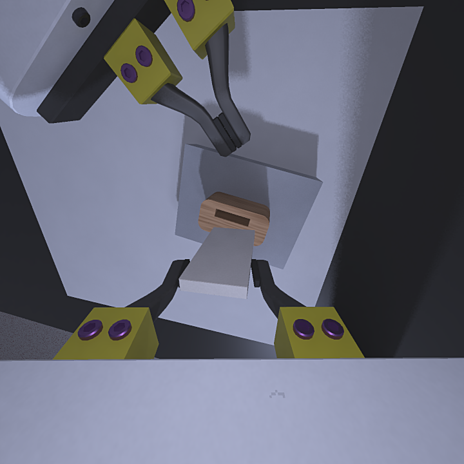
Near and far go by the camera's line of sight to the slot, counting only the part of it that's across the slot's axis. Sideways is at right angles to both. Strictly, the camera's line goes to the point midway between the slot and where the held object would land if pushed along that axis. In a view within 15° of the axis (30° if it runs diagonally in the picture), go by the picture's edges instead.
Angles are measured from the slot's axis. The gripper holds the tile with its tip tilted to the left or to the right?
The tip is tilted to the left.
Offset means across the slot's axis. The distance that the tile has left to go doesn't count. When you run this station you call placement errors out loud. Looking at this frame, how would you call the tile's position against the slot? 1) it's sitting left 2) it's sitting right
2
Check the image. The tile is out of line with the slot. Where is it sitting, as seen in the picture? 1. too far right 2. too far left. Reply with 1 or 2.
1
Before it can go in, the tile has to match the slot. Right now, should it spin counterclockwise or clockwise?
clockwise
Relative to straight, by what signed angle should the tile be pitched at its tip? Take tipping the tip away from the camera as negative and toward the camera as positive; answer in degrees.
+2°
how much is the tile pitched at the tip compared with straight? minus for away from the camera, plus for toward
-2°
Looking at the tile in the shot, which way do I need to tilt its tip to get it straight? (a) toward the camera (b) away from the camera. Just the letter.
a
